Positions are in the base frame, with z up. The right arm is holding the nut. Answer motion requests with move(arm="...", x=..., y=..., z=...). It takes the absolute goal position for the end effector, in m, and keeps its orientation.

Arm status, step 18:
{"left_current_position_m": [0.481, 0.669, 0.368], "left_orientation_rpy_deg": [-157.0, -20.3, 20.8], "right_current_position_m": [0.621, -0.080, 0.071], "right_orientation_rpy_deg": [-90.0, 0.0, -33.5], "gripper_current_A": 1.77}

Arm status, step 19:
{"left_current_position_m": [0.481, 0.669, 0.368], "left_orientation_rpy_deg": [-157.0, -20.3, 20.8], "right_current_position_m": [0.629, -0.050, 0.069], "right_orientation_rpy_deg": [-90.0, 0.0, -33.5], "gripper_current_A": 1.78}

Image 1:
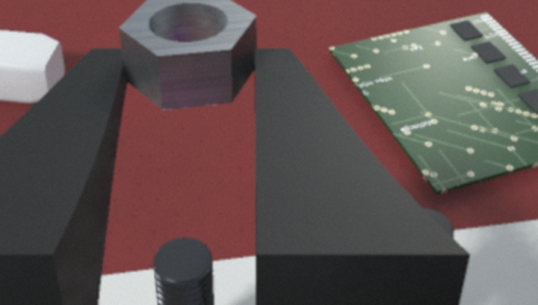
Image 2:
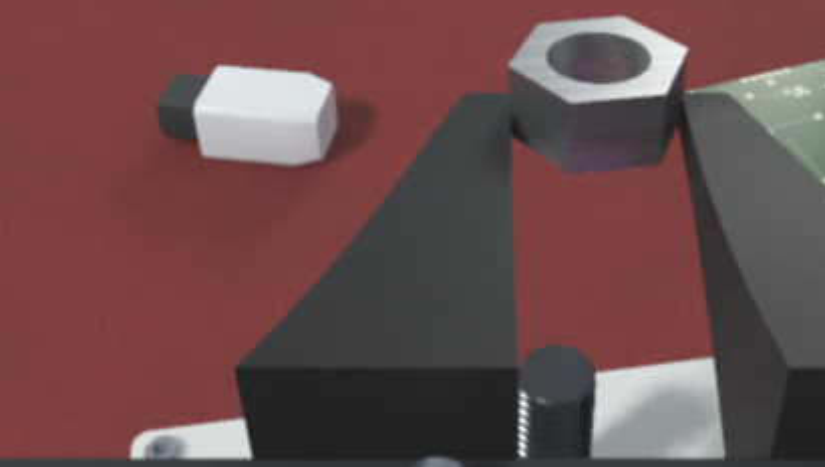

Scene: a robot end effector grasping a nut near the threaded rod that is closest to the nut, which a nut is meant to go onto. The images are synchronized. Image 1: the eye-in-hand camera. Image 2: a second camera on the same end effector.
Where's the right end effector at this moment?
[0.629, -0.050, 0.069]
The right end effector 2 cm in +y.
move(arm="right", x=0.629, y=-0.030, z=0.069)
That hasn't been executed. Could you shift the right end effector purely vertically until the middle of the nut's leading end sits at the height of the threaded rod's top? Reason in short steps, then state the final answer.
Now at [0.629, -0.050, 0.069]
Move by [0.000, 0.000, -0.046]
x: 0.629 + 0.000 = 0.629
y: -0.050 + 0.000 = -0.050
z: 0.069 - 0.046 = 0.023
So: move(arm="right", x=0.629, y=-0.050, z=0.023)
